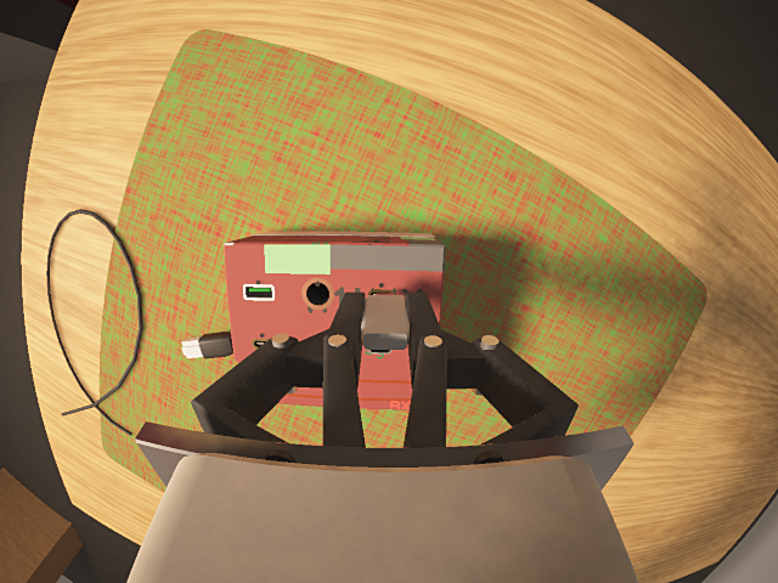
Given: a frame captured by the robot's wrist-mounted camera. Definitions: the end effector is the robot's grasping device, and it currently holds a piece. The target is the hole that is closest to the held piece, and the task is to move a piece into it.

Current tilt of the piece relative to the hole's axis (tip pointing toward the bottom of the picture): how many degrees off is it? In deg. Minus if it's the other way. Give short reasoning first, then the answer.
Tip at (385,296)
30 mm back along its center line: (385,325)
If it were straight, that would be at (385,321)
The difference has a component of 4.4 px toward the bottom of the picture
At about 3.12 px/mm, that's 4.4 / 3.12 = 1.4 mm
Its tail end leans asin(1.4 / 30) = 3° that way, so its tip points toward the top of the picture
Answer: -3
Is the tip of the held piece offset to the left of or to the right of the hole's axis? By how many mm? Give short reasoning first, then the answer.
Tip at (385,296), hole at (381,295)
Gap along the axis ≈ 6.6 mm
Pushed straight in, it lands at (385,292)
Its miss has a component of 4.6 px right
Scale that way ≈ 2.48 px/mm
Offset = 4.6 / 2.48 = 1.9 mm
Answer: 1.9 mm right
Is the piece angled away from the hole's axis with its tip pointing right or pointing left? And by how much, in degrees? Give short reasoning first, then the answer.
Tip at (385,296)
30 mm back along its center line: (385,325)
If it were straight, that would be at (385,321)
The difference has a component of 0.1 px right
At about 3.31 px/mm, that's 0.1 / 3.31 = 0.0 mm
Its tail end leans asin(0.0 / 30) = 0° that way
Answer: 0°
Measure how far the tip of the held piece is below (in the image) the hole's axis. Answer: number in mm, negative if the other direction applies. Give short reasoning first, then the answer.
Tip at (385,296), hole at (381,295)
Gap along the axis ≈ 6.6 mm
Pushed straight in, it lands at (385,292)
Its miss has a component of 3.4 px toward the top of the picture
Scale that way ≈ 2.4 px/mm
Offset = 3.4 / 2.4 = 1.4 mm
Answer: -1.4
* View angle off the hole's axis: 15°
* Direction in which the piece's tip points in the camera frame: [-0.01, -0.29, 0.96]
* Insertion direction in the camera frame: [0.00, -0.24, 0.97]
